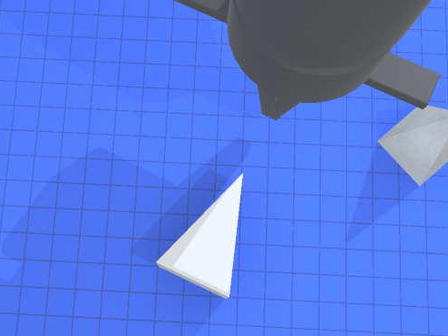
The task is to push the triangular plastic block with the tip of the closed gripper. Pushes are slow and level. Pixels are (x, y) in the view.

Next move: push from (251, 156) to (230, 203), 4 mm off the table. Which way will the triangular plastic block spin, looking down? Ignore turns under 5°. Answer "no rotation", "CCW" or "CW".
no rotation
